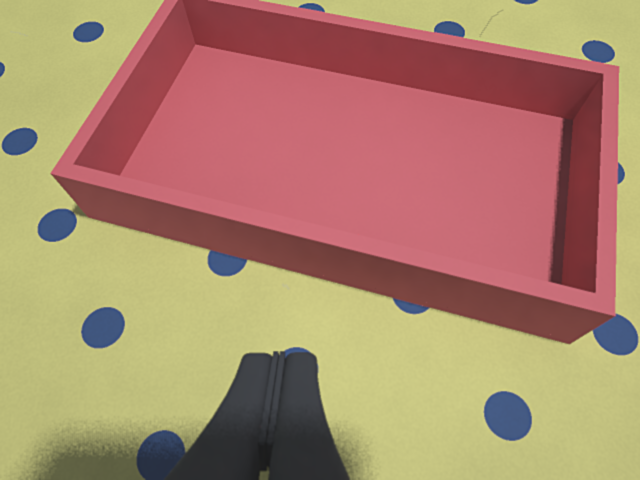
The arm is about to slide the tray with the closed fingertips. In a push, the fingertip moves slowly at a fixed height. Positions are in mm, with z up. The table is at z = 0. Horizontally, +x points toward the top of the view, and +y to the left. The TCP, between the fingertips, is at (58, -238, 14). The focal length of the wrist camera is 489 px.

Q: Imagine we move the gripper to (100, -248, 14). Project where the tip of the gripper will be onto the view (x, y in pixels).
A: (327, 195)

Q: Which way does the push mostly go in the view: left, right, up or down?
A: up

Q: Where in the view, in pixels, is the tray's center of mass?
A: (348, 152)

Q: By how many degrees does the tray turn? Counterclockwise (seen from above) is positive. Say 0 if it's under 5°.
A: 0
